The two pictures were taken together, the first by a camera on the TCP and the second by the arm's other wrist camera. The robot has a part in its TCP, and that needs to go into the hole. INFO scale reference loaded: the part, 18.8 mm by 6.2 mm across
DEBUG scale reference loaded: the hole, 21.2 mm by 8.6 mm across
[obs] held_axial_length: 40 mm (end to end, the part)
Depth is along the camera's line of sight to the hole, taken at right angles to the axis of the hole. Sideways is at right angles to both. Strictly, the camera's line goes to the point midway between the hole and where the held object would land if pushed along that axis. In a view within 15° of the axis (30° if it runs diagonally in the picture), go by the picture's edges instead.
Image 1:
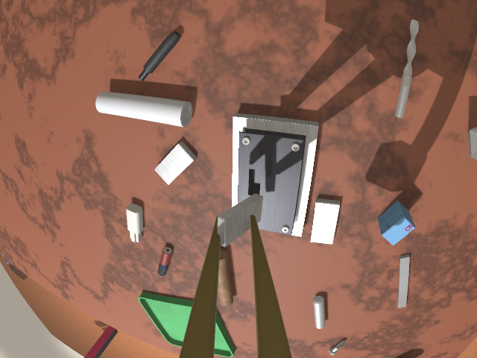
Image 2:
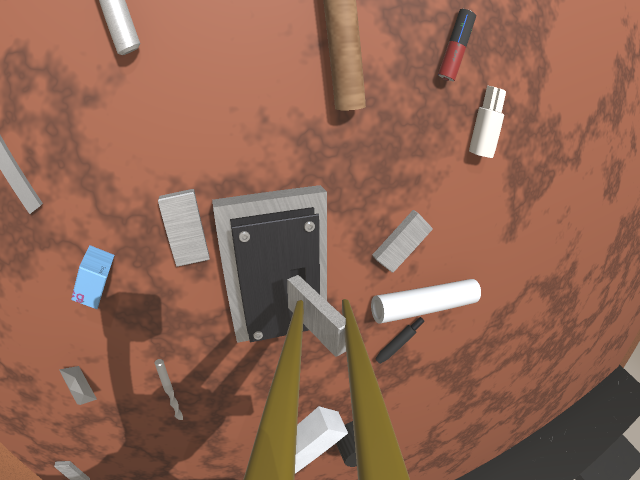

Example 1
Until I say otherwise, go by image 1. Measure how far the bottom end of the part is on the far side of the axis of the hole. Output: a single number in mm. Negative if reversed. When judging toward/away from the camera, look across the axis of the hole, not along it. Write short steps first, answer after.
Image 1: tip at (258, 206), hole at (254, 183)
Image 2: tip at (292, 291), hole at (298, 284)
Let g be the gap along the axis, d the offset away from image 1's camera, and s the offset to the right in image 1
s ≈ 9.8 mm
In image 1 it looks 12.6 mm out along the axis: 0.51 g + 0.86 d - 0.04 s = 12.6
In image 2 it looks 1.5 mm out along the axis: 0.61 g - 0.62 d - 0.49 s = 1.5
Solving: g = 16.0 mm, d = 5.6 mm
=> 5.6
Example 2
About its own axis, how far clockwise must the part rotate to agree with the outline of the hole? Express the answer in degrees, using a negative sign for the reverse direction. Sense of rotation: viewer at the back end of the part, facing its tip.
0
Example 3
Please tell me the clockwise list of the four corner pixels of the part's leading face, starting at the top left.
(256, 194), (262, 196), (260, 219), (254, 217)
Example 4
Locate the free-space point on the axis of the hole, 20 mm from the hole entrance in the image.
(246, 196)
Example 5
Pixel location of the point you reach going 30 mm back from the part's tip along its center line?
(231, 225)
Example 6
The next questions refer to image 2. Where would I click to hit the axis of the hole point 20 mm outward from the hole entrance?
(309, 306)
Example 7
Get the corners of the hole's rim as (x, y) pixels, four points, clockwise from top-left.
(290, 269), (305, 267), (306, 298), (292, 301)
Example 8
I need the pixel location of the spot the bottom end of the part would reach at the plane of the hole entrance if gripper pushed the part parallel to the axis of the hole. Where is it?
(284, 273)
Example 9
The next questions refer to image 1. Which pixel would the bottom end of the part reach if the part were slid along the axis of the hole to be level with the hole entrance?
(263, 195)
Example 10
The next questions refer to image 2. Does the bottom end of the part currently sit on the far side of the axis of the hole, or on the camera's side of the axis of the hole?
camera's side
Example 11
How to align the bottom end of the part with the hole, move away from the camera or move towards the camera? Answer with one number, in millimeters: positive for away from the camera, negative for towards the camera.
10.5
